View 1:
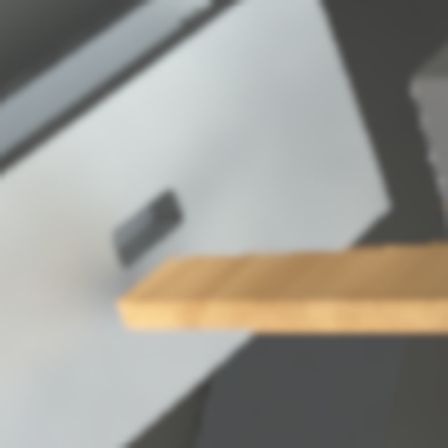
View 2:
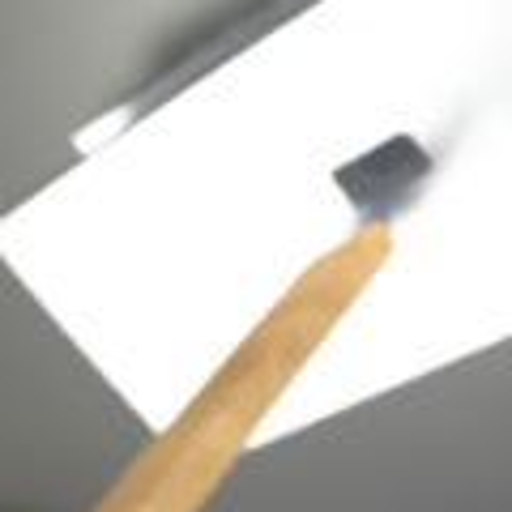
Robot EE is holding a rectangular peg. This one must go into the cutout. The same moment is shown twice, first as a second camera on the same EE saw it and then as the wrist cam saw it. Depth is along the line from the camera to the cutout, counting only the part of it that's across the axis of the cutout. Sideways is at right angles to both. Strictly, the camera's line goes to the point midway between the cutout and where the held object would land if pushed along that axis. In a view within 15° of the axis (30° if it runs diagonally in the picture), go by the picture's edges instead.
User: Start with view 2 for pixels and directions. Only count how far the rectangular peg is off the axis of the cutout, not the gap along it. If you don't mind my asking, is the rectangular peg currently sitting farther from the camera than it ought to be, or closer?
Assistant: farther
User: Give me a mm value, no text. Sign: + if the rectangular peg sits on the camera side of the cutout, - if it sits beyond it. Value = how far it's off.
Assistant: -5.4
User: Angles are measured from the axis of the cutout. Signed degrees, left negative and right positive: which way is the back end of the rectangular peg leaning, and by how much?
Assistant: -5°
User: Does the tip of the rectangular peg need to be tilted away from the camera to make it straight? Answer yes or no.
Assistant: no
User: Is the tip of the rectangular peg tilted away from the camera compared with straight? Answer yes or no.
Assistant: yes
